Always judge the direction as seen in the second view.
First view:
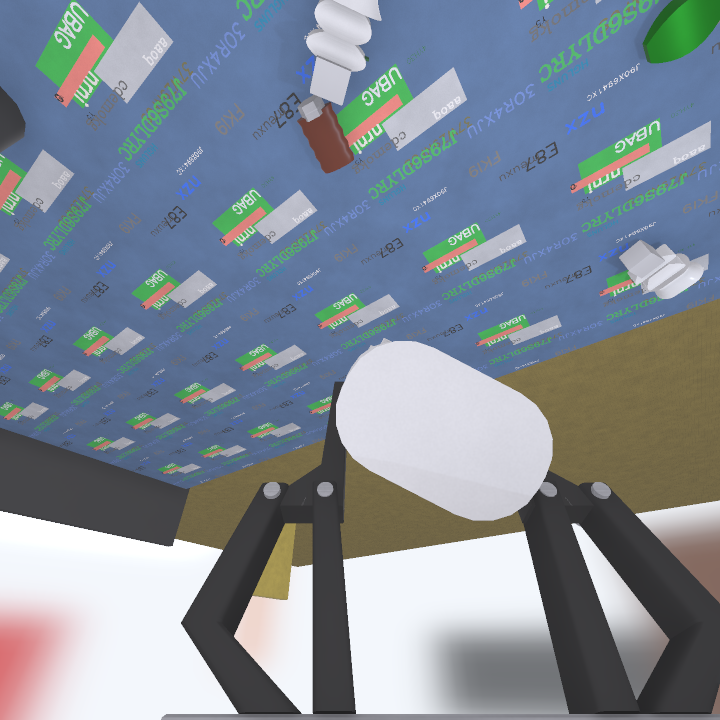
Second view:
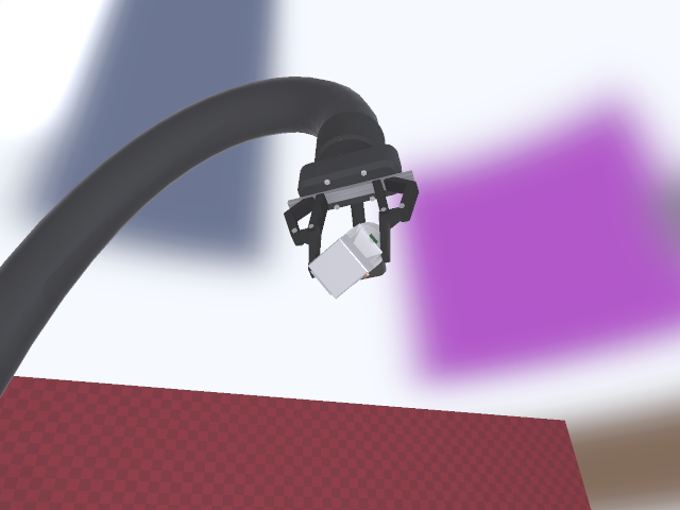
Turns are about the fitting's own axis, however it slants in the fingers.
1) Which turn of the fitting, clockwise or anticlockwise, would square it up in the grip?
clockwise

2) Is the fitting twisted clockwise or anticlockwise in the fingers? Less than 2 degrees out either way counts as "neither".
anticlockwise
